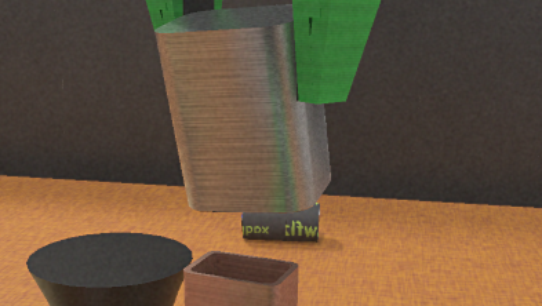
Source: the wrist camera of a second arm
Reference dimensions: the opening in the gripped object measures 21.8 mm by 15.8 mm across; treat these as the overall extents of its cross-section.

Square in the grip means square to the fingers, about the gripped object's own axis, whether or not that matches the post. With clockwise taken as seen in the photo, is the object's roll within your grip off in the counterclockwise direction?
Yes

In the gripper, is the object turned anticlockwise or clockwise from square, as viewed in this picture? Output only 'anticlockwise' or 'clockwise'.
anticlockwise

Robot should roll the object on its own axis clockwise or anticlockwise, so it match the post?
clockwise

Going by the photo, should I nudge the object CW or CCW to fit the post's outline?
Nudge it 2° CW.

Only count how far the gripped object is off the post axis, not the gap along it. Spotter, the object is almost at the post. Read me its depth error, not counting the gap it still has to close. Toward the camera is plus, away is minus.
-7.0 mm

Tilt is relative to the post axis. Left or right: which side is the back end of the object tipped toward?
Left

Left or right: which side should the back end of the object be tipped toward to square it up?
Right

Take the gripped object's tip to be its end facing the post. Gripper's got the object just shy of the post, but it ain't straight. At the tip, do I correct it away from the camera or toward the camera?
Toward

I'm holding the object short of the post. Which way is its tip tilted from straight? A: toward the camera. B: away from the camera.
B

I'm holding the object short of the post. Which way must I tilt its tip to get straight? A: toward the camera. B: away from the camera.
A

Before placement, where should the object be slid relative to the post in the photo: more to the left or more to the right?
It should be slid more to the left.
